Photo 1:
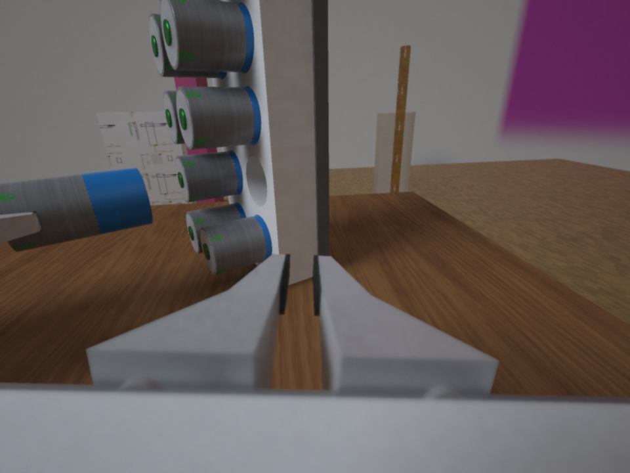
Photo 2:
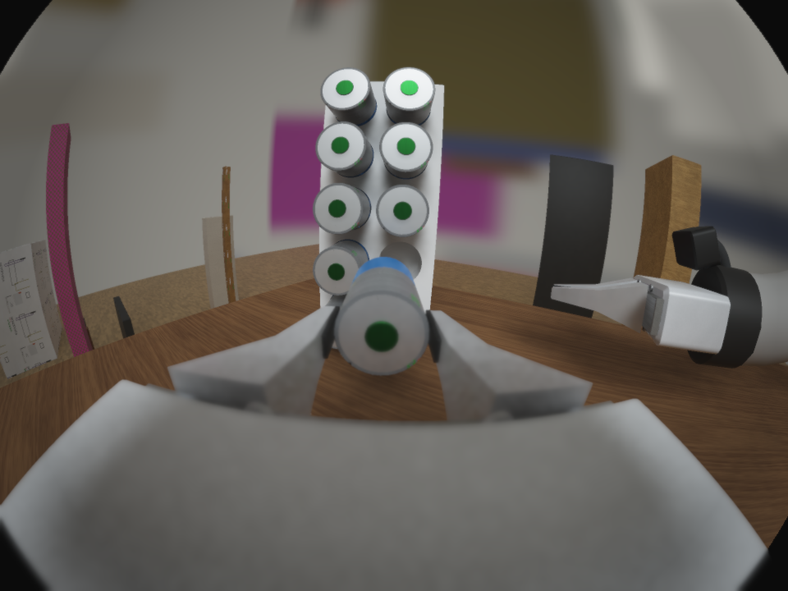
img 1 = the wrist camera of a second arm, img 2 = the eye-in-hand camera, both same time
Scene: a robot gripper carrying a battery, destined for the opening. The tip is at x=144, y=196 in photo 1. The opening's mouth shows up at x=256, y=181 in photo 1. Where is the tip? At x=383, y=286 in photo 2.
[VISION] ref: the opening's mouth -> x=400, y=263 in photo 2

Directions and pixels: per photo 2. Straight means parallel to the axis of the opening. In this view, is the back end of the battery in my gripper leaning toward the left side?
No
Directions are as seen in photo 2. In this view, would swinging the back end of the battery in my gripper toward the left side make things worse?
No
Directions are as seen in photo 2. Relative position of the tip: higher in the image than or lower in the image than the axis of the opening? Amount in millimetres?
0 mm
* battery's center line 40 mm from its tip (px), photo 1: x=59, y=210
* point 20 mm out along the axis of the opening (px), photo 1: x=227, y=186
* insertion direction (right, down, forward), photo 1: [0.83, -0.24, 0.50]
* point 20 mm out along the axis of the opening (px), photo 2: x=399, y=268
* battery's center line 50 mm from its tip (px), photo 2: x=382, y=323
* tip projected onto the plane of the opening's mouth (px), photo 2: x=389, y=263
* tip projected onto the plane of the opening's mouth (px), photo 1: x=251, y=180
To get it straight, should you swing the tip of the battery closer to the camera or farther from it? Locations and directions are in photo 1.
closer
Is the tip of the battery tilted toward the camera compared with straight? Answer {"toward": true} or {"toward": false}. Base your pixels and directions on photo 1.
{"toward": false}
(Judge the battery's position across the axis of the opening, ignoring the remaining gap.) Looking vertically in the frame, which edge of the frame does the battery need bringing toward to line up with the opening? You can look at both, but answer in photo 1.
The bottom edge
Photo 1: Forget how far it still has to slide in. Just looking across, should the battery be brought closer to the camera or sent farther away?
closer
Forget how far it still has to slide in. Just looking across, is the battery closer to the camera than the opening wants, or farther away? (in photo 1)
farther away
